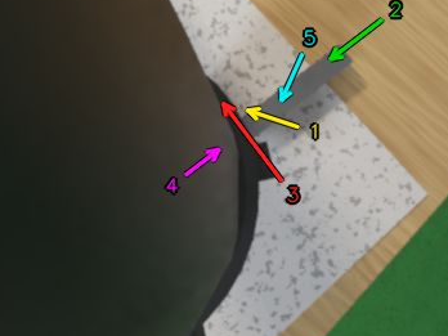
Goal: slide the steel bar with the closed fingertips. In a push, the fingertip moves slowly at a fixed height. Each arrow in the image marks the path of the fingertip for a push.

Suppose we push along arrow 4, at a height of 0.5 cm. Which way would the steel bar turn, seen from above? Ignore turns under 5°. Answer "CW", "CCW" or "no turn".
no turn

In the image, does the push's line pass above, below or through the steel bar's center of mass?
Through it

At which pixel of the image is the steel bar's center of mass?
[280, 102]

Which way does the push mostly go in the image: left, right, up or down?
right

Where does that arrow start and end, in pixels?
From [186, 174] to [218, 149]
